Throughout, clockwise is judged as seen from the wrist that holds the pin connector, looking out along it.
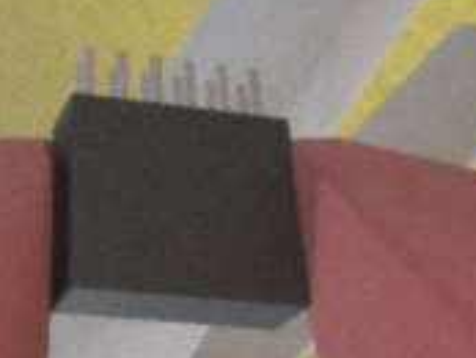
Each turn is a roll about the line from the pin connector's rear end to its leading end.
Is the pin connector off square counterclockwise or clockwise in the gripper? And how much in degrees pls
14° clockwise
